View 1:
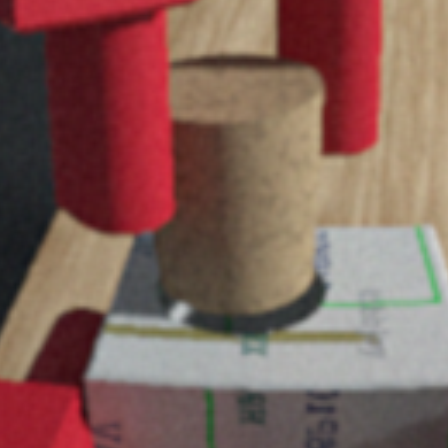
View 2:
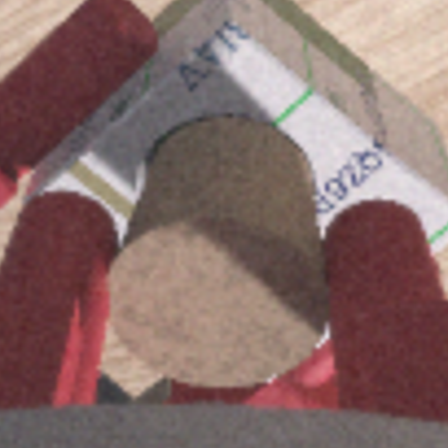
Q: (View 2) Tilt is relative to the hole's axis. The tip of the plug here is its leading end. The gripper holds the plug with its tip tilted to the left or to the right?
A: The tip is tilted to the right.
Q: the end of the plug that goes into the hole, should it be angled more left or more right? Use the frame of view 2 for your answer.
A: left
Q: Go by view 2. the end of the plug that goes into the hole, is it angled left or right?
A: right
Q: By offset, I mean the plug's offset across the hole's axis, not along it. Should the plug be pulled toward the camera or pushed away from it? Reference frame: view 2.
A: pushed
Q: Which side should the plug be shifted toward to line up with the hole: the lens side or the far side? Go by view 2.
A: the far side
